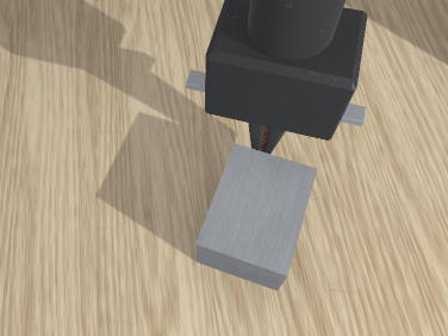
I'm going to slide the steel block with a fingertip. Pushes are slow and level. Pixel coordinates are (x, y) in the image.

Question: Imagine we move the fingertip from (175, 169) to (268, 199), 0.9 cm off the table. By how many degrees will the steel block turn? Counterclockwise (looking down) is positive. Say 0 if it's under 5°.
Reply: -36

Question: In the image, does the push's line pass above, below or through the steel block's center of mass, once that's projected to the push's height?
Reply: Above it

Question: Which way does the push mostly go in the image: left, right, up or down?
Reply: right
